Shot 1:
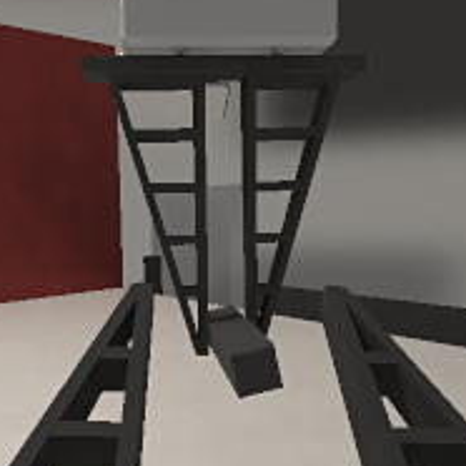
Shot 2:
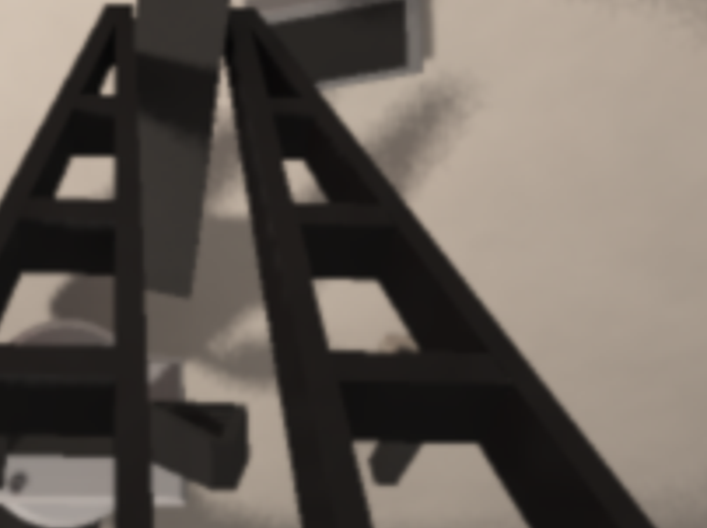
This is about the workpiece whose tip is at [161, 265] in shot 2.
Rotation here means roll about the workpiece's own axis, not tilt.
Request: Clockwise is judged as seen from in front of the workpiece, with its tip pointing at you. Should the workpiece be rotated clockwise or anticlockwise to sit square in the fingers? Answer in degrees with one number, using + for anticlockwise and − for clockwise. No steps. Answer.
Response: -12
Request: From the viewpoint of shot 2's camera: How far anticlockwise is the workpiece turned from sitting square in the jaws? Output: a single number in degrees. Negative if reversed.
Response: -12
